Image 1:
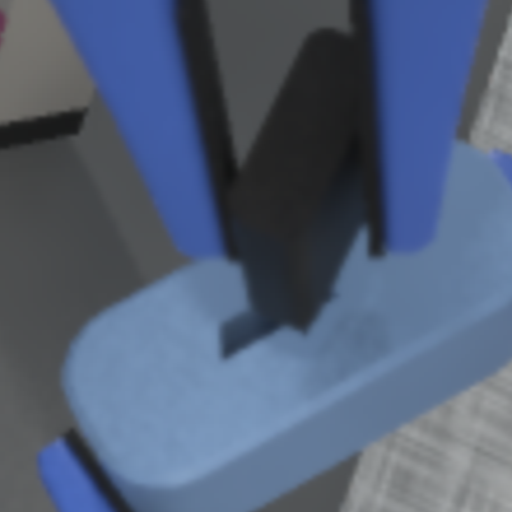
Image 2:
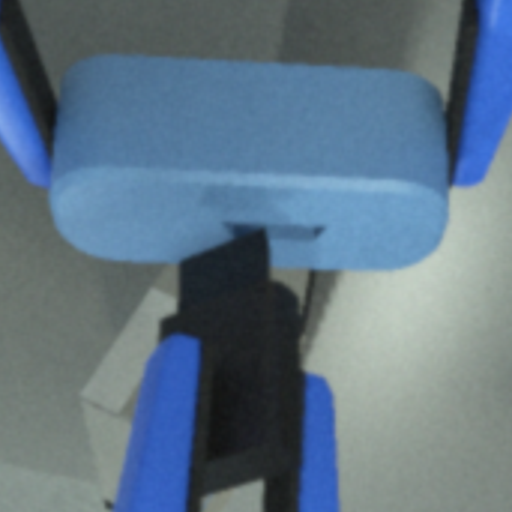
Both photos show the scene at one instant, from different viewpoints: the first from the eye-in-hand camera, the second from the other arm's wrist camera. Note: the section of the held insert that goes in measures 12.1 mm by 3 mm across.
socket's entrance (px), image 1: (272, 314)
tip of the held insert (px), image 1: (319, 273)
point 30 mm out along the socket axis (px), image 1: (235, 143)
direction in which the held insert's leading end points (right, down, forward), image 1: [0.00, 0.13, 0.99]
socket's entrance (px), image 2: (274, 231)
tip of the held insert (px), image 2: (229, 249)
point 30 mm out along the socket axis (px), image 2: (270, 471)
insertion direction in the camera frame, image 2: [0.00, -0.93, 0.36]
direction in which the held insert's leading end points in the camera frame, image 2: [-0.03, -0.89, 0.45]
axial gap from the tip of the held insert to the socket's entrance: 2.7 mm
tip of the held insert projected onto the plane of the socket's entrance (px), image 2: (229, 230)
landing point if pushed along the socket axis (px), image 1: (321, 286)
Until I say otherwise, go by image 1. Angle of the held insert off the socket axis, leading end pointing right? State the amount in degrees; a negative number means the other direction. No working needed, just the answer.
-1.0
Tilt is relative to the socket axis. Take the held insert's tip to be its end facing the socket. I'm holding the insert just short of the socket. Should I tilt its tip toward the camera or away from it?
Toward the camera.
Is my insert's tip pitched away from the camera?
Yes.
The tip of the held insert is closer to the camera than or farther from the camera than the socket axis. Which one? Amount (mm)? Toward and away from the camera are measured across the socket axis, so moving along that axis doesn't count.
farther, 1.8 mm
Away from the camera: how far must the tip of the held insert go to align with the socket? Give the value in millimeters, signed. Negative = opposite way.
-1.8
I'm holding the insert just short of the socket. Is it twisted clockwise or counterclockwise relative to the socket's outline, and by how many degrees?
Counterclockwise, 34.5 degrees.
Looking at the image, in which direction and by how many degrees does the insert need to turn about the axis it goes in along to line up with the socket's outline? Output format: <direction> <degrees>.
clockwise 34.5
